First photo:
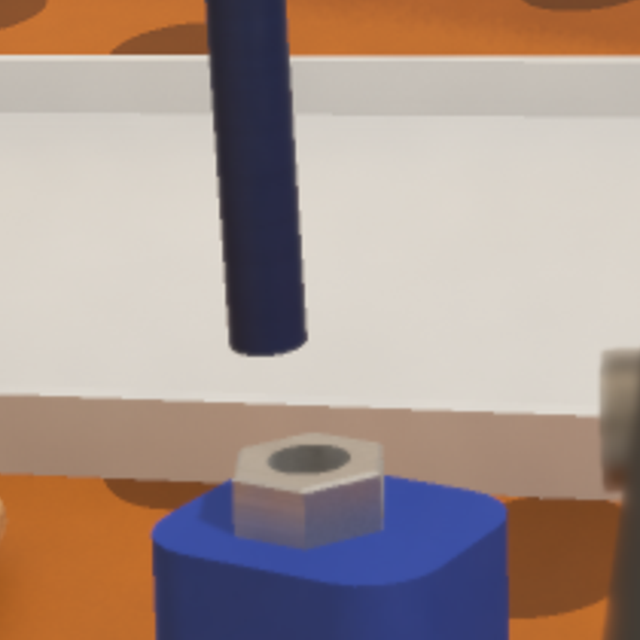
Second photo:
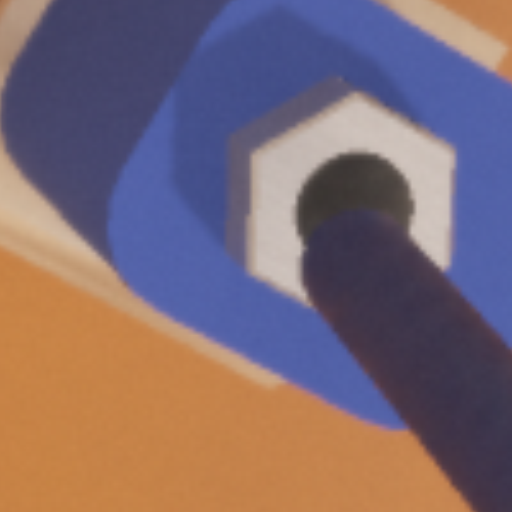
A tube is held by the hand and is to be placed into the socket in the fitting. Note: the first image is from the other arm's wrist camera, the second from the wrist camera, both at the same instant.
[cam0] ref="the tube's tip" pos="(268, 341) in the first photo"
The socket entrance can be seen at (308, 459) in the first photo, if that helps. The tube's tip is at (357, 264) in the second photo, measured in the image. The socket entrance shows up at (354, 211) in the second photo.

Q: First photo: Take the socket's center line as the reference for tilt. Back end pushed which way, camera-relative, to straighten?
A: Away from the camera.

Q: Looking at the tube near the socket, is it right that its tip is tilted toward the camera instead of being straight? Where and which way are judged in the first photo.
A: No
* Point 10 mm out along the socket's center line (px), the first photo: (305, 362)
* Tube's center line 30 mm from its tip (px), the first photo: (248, 47)
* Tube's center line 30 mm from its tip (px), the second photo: (495, 431)
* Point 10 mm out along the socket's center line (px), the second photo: (398, 246)
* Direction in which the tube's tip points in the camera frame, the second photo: [-0.38, -0.32, 0.87]
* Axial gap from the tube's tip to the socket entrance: 12 mm
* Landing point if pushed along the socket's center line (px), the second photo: (303, 221)
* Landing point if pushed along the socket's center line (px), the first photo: (272, 462)

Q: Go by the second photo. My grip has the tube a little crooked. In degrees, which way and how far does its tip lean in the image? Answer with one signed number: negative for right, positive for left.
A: -2°

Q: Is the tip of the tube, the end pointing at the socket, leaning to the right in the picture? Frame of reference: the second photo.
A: Yes

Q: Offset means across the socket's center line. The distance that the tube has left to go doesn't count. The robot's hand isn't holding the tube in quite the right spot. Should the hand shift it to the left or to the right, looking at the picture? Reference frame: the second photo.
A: It should shift it to the right.
